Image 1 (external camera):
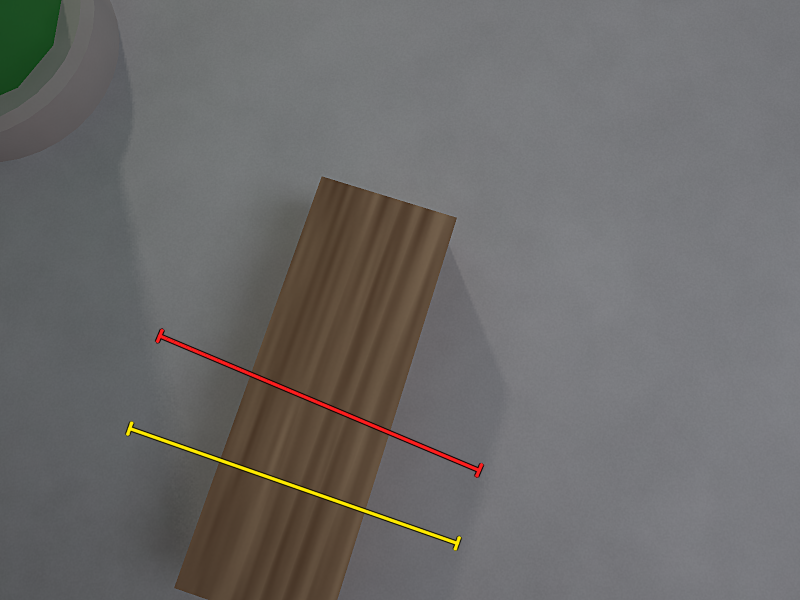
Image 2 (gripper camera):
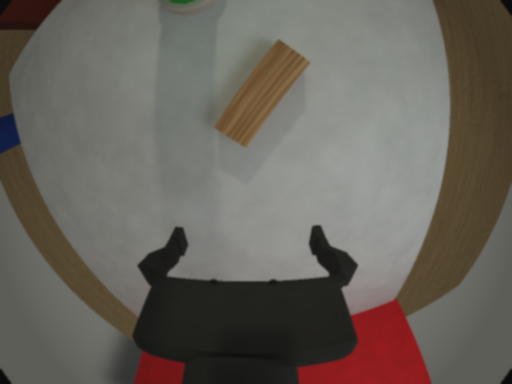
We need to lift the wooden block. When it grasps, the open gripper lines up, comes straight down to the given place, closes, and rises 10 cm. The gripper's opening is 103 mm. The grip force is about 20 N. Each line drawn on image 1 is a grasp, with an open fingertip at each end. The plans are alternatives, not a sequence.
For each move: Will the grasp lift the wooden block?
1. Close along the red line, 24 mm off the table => Yes.
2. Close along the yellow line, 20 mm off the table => Yes.
